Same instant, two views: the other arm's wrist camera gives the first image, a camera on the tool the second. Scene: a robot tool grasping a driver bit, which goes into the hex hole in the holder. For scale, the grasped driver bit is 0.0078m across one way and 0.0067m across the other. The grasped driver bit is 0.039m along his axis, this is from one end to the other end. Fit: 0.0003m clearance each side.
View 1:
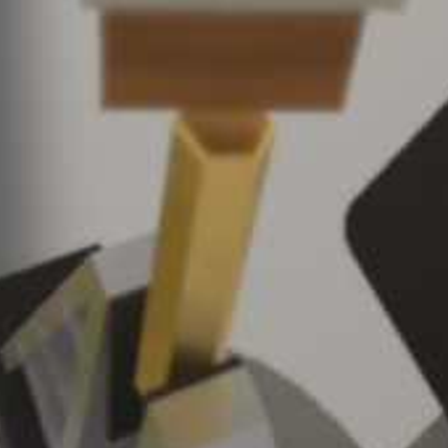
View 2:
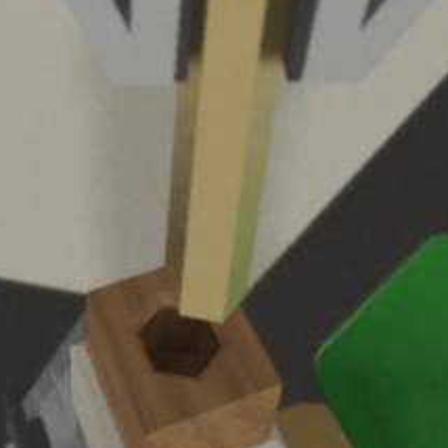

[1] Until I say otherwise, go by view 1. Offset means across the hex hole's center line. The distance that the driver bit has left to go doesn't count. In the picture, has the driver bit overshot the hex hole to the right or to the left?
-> It has overshot to the right.

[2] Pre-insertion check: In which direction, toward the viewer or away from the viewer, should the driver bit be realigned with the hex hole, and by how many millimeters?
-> Away from the viewer, 0.8 mm

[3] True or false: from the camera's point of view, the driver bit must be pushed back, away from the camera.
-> True

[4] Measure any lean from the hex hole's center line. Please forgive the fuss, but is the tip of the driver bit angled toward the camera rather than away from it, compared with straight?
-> No
